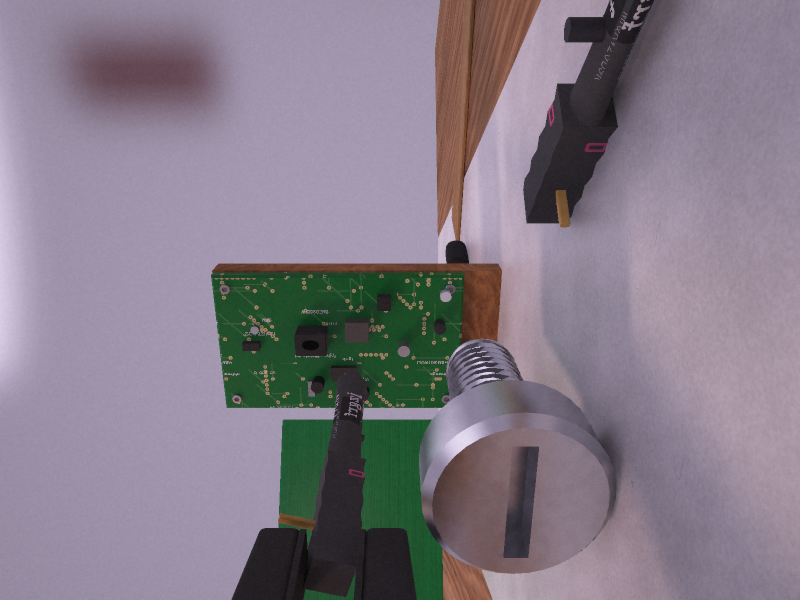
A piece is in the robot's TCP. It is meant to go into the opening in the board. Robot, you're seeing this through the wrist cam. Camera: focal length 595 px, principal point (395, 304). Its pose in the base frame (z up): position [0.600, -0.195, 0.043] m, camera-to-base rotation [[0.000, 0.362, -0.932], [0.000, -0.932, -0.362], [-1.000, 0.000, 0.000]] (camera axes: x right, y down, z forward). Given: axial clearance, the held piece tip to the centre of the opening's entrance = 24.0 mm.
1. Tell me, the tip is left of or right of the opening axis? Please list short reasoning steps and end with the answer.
Tip at (353, 372), opening at (310, 345)
Gap along the axis ≈ 24.0 mm
Pushed straight in, it lands at (357, 344)
Its miss has a component of 45.6 px right
Scale that way ≈ 2.51 px/mm
Offset = 45.6 / 2.51 = 18.2 mm
So: Right
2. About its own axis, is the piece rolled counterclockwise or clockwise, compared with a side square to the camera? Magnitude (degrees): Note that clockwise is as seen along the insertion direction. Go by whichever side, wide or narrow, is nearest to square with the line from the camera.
Clockwise, 9°
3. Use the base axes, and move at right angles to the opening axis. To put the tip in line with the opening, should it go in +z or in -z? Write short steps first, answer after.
Move right ≈ -18.1 mm, along [0.00, -0.24, -0.97]
Move away from the camera ≈ 5.0 mm, along [0.00, -0.97, 0.24]
z: -18.1 × -0.97 + 5.0 × 0.24 = 18.8 mm
So: +z
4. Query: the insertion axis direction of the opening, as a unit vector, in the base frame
[-1.00, 0.00, 0.00]
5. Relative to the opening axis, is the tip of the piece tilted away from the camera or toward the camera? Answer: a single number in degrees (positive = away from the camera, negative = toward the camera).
-2
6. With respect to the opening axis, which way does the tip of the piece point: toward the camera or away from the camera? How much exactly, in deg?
Toward, 2°
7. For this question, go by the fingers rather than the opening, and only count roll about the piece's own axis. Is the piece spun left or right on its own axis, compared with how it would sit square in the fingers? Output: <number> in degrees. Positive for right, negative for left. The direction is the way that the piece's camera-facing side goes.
+17
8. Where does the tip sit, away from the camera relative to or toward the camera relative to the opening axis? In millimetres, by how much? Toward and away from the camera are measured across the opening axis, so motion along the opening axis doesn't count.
Toward, 5.0 mm
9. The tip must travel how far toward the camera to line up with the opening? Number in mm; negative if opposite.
-5.0
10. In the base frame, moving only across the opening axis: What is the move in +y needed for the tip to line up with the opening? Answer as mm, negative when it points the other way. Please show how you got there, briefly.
Move right ≈ -18.1 mm, along [0.00, -0.24, -0.97]
Move away from the camera ≈ 5.0 mm, along [0.00, -0.97, 0.24]
y: -18.1 × -0.24 + 5.0 × -0.97 = -0.5 mm
So: -0.5
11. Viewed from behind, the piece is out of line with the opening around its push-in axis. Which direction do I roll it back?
Counterclockwise
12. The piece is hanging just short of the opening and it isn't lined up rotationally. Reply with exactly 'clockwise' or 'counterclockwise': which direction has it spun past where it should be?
clockwise
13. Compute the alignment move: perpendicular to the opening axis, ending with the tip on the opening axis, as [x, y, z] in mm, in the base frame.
[0.0, -0.6, 18.8]
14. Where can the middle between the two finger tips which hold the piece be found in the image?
(333, 548)
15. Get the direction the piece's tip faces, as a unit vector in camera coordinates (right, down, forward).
[-0.01, -0.40, 0.92]
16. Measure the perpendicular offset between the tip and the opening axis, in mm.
18.8 mm
